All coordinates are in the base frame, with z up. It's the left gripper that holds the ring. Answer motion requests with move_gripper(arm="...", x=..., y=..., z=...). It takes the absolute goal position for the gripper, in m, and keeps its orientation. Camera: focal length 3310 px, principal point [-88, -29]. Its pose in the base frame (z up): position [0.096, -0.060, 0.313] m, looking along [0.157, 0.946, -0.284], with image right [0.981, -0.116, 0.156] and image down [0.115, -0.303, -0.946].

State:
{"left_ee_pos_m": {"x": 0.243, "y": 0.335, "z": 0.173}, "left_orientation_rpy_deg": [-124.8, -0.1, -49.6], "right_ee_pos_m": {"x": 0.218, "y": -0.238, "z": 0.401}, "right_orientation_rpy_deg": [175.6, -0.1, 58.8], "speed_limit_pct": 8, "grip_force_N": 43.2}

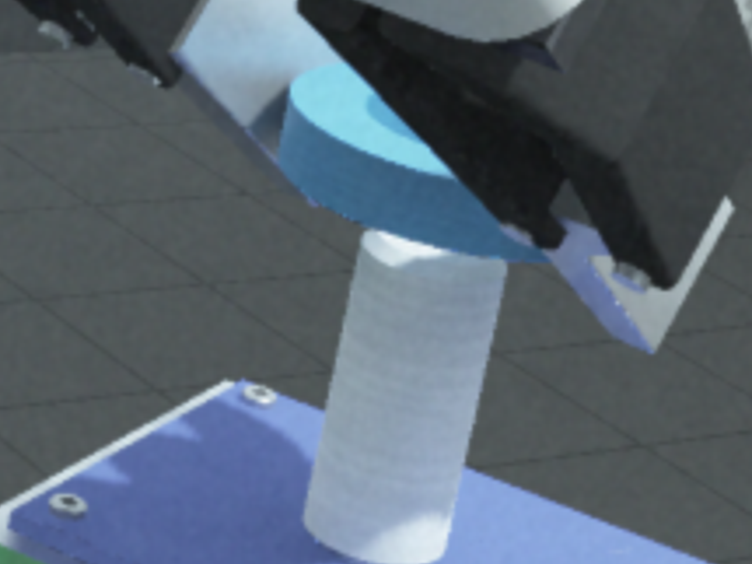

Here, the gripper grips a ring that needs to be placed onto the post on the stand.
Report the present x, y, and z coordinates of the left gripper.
{"x": 0.243, "y": 0.335, "z": 0.173}
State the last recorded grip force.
43.2 N
